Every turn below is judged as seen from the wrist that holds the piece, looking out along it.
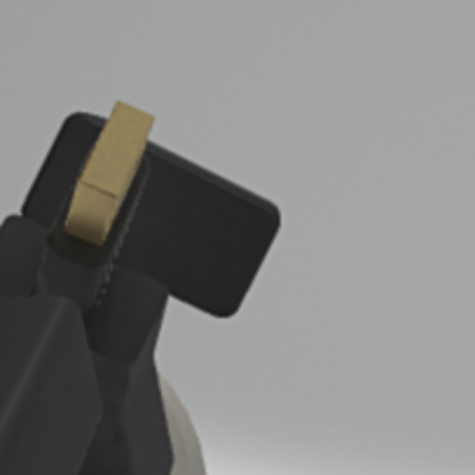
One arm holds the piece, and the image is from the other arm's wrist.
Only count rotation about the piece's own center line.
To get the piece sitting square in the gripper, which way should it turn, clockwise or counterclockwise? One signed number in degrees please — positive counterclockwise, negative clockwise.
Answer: 4

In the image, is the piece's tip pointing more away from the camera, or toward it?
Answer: Toward
